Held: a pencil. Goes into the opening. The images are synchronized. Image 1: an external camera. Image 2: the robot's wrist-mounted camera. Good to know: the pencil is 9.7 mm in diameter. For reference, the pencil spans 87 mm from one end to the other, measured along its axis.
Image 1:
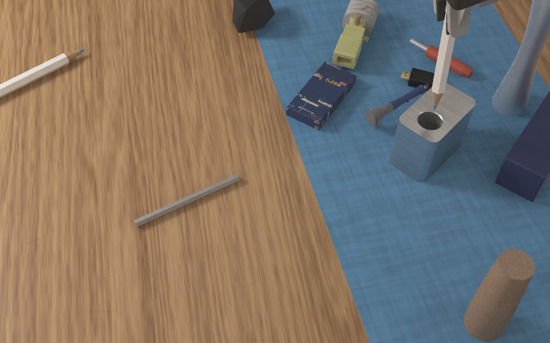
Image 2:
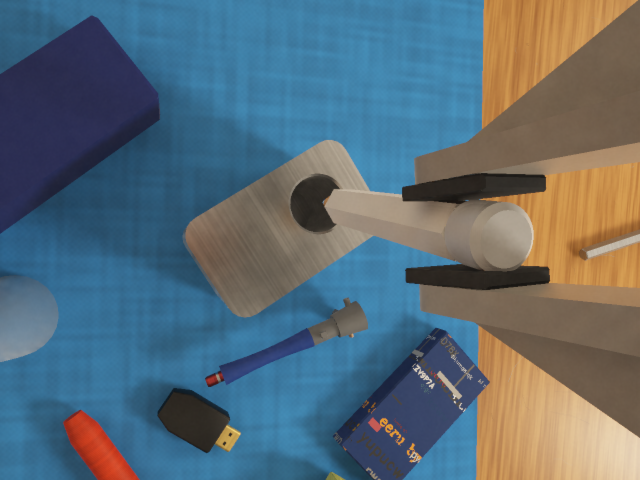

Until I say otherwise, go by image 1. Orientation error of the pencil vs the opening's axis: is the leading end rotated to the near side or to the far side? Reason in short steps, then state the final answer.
If it were straight, the pencil would be seen about 45° from end-on
It's seen about 51° from end-on
Its back end leans 51 - 45 = 6° to the far side, so its leading end points to the near side
Answer: Near side
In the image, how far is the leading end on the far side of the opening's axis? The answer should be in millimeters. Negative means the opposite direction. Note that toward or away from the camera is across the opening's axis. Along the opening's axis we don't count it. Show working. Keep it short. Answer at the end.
Image 1: leading end at (434, 109), opening at (430, 120)
Image 2: leading end at (324, 202), opening at (318, 203)
Let g be the gap along the axis, d the offset away from image 1's camera, and s the offset to the right in image 1
s ≈ 0.7 mm
In image 1 it looks 8.1 mm out along the axis: 0.69 g + 0.72 d = 8.1
In image 2 it looks 1.7 mm out along the axis: 0.27 g - 0.75 d - 0.6 s = 1.7
Solving: g = 10.7 mm, d = 1.0 mm
Answer: 1.0
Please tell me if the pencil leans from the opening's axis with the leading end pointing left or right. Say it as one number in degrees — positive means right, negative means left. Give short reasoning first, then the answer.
Leading end at (434, 109)
50 mm back along its center line: (445, 49)
If it were straight, that would be at (450, 55)
The difference has a component of 6.3 px left
At about 1.59 px/mm, that's 6.3 / 1.59 = 4.0 mm
Its back end leans asin(4.0 / 50) = 5° that way, so its leading end points right
Answer: 5
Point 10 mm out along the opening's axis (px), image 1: (432, 110)
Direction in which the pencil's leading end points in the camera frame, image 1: [0.00, 0.71, 0.71]
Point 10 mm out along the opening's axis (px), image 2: (327, 201)
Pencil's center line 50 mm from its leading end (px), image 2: (394, 216)
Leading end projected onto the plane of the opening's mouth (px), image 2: (314, 205)
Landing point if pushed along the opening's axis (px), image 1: (431, 119)
